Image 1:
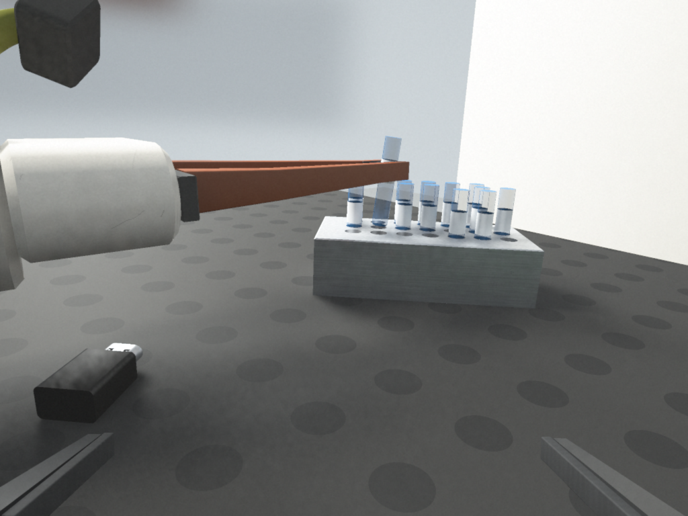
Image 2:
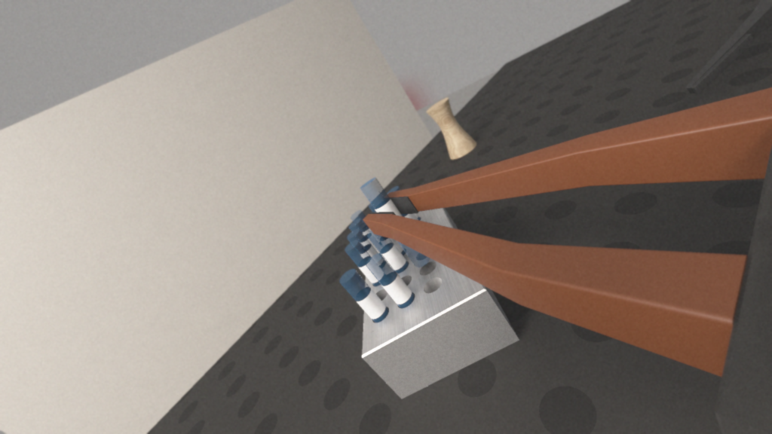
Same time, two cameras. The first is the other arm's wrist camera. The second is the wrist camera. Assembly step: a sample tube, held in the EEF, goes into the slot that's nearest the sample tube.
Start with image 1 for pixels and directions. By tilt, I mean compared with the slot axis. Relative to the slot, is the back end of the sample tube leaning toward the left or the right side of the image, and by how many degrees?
Toward the right side, 6 degrees

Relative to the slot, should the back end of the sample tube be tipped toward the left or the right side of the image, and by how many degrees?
Toward the left side, 6 degrees

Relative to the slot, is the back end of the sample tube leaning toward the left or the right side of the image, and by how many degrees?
Toward the right side, 6 degrees
